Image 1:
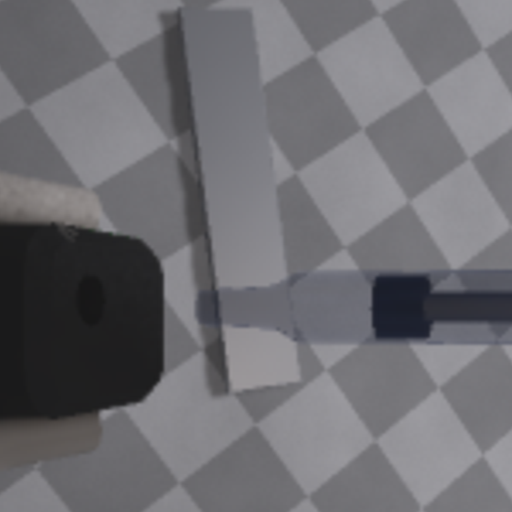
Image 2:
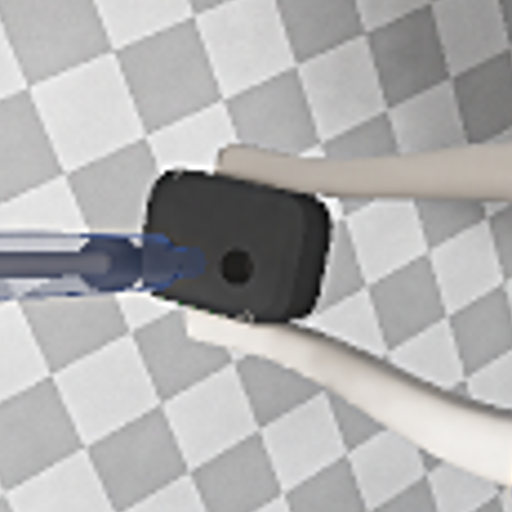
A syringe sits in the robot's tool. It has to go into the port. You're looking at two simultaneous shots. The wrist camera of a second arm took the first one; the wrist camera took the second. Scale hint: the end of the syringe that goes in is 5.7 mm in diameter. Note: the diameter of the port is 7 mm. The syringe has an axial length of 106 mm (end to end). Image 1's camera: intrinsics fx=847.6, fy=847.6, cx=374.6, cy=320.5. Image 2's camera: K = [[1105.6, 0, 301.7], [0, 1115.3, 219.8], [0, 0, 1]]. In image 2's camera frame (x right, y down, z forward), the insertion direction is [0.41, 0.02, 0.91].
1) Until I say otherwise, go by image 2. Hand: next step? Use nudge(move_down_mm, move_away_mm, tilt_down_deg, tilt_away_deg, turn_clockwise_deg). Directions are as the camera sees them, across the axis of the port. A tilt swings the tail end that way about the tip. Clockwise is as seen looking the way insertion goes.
nudge(1.2, 0.3, 0, 1, 0)

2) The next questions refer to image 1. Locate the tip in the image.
[202, 307]

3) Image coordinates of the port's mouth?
[91, 299]

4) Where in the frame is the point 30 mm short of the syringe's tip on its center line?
[426, 307]

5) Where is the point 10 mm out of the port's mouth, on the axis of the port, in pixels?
[158, 299]

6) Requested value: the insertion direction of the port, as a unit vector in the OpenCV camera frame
[-0.97, 0.00, 0.23]

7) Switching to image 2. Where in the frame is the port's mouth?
[236, 267]

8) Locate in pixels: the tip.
[194, 262]

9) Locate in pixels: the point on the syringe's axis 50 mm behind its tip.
[15, 265]

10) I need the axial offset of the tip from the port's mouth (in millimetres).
16.4 mm

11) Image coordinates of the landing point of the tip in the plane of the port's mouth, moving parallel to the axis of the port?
[237, 261]

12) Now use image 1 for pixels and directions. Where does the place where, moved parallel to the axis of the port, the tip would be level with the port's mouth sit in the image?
[91, 308]
